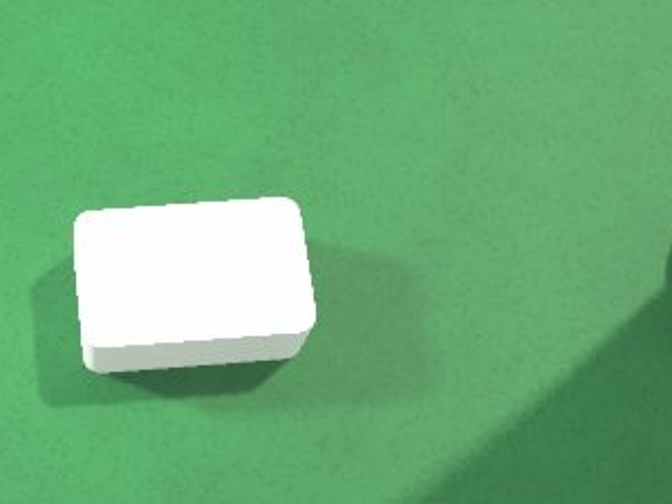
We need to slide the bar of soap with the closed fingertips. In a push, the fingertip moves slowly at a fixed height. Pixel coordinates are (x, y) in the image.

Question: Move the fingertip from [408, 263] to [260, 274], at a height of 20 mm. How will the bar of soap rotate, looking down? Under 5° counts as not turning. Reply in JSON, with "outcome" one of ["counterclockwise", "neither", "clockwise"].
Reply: {"outcome": "neither"}
